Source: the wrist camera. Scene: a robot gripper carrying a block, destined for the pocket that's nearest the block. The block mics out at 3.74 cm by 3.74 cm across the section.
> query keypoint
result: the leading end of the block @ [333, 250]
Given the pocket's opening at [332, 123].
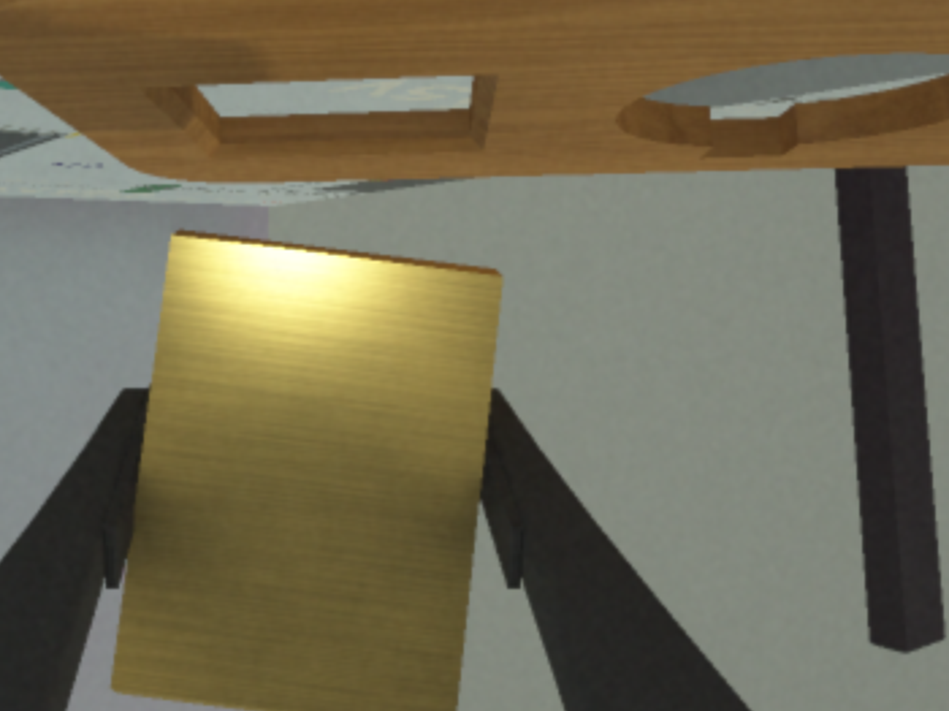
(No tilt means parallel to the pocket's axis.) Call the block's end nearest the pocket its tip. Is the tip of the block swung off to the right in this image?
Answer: Yes.

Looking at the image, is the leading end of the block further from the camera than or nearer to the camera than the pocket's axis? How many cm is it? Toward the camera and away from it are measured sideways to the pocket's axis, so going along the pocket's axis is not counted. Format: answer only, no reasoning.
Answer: nearer, 0.7 cm

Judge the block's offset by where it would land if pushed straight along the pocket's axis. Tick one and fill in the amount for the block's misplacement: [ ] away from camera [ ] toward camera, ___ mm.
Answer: Toward camera, 7 mm

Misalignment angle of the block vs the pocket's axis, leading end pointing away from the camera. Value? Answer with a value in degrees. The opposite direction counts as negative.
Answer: -6

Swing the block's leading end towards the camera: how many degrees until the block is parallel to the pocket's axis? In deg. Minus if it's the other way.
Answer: -6

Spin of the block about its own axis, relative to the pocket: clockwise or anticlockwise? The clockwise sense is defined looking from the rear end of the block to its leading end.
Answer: clockwise

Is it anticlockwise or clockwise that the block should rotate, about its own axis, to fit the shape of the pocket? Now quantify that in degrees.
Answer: anticlockwise, 7°

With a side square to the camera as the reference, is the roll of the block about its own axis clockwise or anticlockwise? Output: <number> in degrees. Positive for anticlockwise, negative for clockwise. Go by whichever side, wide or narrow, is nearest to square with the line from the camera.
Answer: -1
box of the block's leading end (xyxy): [179, 229, 496, 268]
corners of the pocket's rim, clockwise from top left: [159, 91], [480, 79], [470, 148], [220, 156]
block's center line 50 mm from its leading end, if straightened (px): [337, 666]
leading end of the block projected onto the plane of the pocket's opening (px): [332, 111]
